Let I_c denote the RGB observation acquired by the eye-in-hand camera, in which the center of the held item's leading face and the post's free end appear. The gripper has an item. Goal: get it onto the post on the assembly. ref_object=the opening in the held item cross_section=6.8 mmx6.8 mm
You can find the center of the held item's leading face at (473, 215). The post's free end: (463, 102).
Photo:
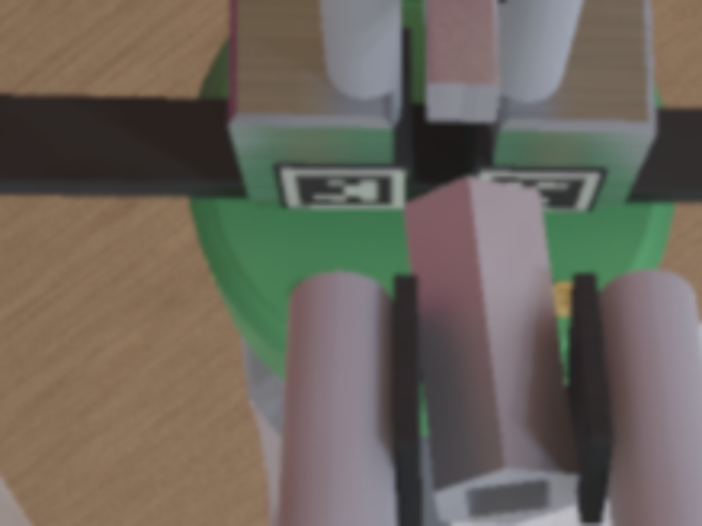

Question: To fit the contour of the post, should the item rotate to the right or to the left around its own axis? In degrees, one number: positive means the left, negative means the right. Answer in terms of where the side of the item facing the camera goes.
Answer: -5.6
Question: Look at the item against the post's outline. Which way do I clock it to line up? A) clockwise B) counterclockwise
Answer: A
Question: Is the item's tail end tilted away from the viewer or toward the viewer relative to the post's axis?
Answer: toward
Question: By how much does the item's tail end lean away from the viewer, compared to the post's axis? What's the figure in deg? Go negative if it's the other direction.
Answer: -3.7
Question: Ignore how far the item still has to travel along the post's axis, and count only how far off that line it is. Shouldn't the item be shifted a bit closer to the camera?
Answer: No
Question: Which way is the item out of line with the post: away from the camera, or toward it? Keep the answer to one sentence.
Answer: It is out of line toward the camera.
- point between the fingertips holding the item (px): (494, 317)
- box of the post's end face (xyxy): [427, 83, 500, 121]
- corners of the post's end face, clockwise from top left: (428, 83), (500, 84), (496, 121), (427, 120)
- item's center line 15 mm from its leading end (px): (492, 372)
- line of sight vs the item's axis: 59.4 degrees
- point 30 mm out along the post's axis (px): (471, 414)
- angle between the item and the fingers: 15.4 degrees
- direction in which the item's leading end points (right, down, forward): [-0.14, -0.92, 0.36]
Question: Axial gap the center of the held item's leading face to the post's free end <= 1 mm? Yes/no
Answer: no
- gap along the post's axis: 0.0128 m
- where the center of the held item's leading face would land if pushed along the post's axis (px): (469, 84)
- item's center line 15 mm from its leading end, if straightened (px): (477, 377)
